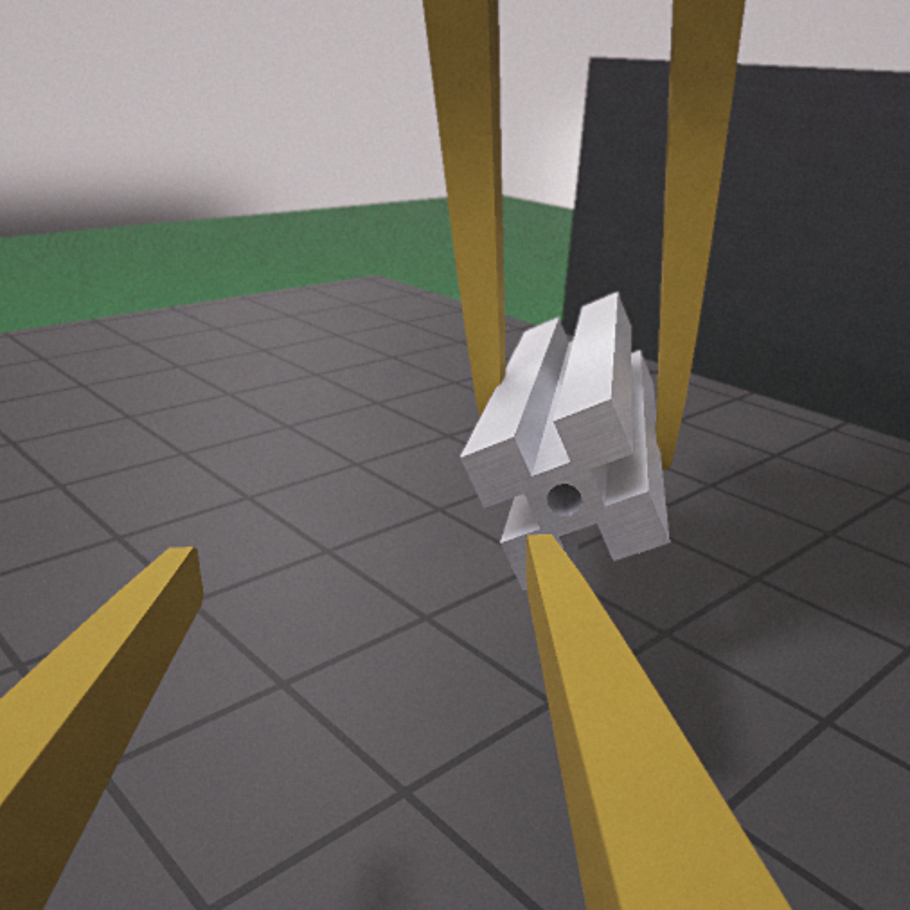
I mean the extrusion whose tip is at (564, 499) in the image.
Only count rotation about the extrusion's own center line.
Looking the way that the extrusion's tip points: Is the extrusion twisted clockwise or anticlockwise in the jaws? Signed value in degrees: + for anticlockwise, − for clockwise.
-22.3

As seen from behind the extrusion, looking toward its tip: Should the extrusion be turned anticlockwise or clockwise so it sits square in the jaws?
anticlockwise

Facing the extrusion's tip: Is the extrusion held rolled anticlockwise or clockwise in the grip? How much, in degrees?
anticlockwise, 22.3°

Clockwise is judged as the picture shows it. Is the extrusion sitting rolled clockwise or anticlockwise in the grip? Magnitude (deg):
anticlockwise, 22.3°
